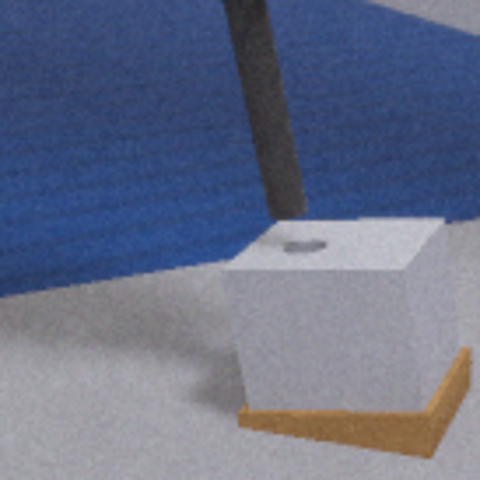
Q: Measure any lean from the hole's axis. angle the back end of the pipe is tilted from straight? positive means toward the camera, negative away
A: +6.6°
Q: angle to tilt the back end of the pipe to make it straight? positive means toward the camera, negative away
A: -6.6°
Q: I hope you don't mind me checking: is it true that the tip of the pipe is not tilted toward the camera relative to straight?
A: Yes
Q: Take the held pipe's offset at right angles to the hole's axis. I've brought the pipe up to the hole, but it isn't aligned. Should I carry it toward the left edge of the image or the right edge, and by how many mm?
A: The right edge, 2.8 mm
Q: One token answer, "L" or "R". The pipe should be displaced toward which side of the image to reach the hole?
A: R
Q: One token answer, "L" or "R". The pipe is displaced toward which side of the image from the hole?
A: L
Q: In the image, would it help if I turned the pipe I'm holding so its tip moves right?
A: No
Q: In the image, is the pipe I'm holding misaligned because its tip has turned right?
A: Yes
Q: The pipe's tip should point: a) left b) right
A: a
